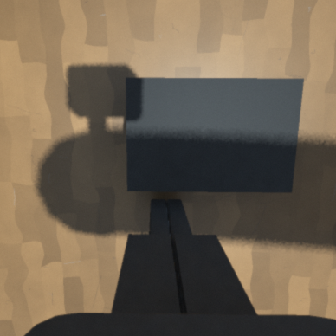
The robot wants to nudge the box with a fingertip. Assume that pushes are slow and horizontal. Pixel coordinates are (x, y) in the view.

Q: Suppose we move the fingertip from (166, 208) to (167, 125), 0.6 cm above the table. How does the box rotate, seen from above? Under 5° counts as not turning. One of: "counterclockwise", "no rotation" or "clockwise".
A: clockwise
